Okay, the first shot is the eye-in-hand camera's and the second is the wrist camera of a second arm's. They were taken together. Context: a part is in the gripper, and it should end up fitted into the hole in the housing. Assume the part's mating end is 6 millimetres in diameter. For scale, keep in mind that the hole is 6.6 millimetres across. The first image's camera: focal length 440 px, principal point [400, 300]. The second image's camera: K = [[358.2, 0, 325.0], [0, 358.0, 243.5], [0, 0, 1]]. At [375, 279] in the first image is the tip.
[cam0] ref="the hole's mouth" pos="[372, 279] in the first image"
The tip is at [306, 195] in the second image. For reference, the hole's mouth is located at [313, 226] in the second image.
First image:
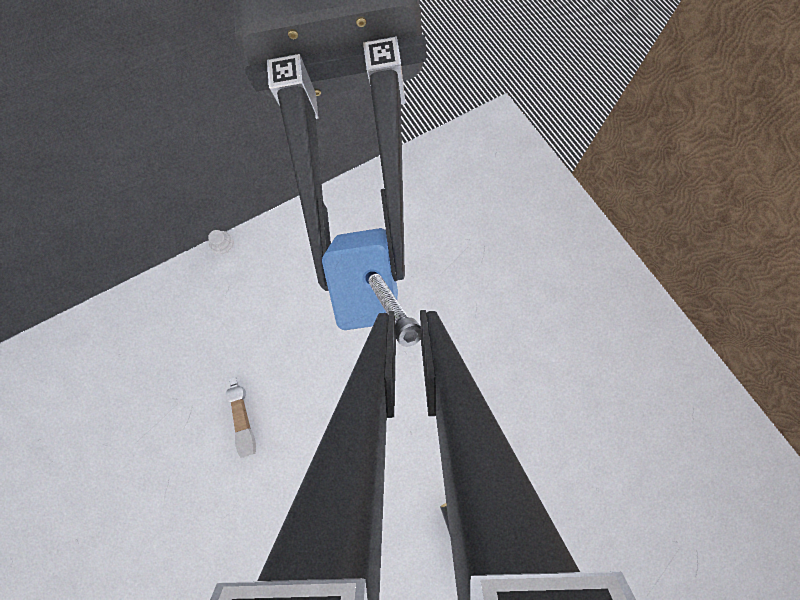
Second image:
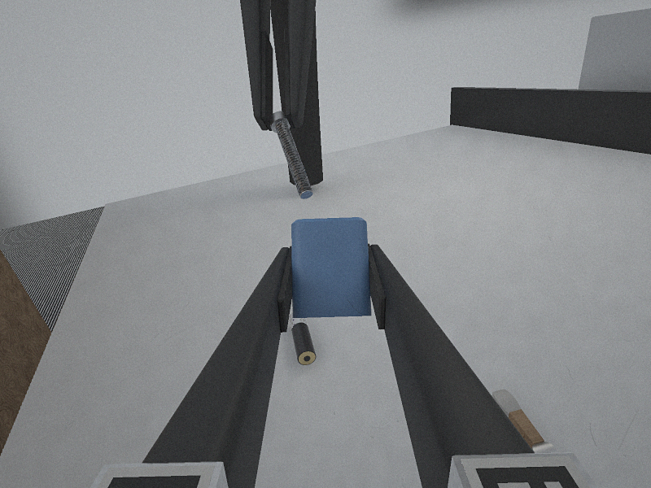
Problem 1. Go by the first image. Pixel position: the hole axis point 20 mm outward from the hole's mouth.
[369, 294]
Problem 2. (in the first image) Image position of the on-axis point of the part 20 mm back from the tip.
[389, 303]
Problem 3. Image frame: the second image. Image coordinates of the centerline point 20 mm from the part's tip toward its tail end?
[292, 157]
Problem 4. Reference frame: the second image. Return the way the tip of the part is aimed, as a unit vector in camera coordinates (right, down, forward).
[0.32, 0.87, -0.37]
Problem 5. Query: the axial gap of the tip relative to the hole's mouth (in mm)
12.6
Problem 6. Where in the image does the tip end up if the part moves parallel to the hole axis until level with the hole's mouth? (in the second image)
[307, 225]
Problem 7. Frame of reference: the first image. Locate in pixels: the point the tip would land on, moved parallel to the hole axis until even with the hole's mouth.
[376, 270]
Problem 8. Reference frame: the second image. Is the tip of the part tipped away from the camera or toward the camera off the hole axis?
Toward
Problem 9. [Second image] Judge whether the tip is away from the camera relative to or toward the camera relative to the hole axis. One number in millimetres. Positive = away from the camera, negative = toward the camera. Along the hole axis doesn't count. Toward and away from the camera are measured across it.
-3.3
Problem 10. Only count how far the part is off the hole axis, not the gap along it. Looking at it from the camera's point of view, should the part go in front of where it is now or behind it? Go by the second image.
behind
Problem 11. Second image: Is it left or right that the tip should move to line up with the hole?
Right
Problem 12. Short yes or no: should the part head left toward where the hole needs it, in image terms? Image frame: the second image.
No
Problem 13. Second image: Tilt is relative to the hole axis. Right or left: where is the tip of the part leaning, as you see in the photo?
right
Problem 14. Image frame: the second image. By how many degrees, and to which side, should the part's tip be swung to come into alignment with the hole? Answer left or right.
17 degrees, left
